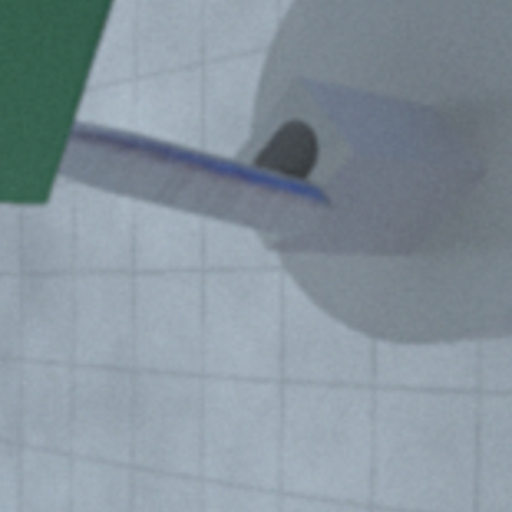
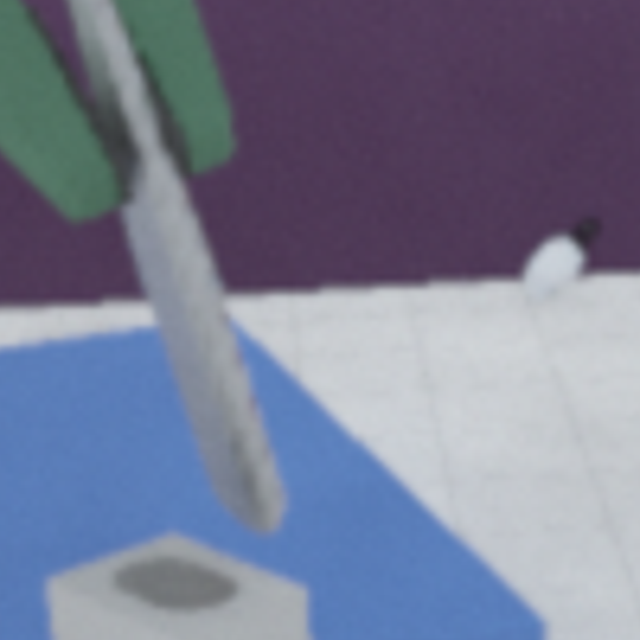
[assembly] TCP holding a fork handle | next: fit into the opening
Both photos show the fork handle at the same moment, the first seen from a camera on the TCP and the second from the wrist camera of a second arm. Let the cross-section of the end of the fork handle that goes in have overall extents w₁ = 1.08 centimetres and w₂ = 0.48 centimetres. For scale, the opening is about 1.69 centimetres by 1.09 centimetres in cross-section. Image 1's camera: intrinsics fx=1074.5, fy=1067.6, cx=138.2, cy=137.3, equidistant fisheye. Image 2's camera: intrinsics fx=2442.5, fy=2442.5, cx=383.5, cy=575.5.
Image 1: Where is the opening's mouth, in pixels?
[283, 164]
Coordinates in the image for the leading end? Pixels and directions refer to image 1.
[320, 215]
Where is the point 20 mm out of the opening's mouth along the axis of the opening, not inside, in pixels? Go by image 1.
[197, 153]
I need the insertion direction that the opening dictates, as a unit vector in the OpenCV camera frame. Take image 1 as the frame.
[0.76, 0.10, 0.64]
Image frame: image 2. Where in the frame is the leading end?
[257, 521]
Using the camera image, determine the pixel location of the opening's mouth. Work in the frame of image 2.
[175, 583]
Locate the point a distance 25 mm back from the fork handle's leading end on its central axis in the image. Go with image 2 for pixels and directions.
[201, 347]
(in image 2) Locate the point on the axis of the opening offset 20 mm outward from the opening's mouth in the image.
[160, 415]
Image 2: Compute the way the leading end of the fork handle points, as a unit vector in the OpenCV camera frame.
[0.21, 0.75, 0.62]
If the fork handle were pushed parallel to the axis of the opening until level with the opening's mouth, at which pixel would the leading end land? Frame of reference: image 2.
[259, 543]
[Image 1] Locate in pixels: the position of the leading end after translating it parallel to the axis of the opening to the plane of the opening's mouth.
[331, 216]
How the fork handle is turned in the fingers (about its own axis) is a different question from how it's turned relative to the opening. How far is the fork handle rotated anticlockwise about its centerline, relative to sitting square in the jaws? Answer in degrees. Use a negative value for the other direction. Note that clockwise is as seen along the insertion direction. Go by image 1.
18
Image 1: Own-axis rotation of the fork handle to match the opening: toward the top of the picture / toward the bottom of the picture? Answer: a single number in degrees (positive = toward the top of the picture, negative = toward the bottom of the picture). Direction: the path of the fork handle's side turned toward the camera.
1
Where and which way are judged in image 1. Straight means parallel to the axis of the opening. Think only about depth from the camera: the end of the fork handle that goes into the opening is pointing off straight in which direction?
Toward the camera
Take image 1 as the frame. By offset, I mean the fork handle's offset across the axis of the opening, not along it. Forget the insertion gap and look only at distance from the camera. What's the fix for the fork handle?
Move it away from the camera.
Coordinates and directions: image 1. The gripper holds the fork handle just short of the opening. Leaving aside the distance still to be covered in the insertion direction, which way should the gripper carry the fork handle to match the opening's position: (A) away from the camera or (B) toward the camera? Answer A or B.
A
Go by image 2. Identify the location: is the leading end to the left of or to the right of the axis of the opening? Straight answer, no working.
Right
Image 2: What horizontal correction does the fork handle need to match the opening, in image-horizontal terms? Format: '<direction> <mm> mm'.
left 9.9 mm
